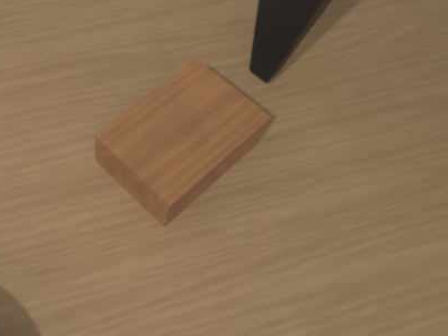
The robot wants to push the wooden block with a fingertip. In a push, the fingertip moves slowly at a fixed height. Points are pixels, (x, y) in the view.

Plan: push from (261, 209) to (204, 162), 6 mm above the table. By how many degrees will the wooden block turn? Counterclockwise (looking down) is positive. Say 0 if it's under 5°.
0
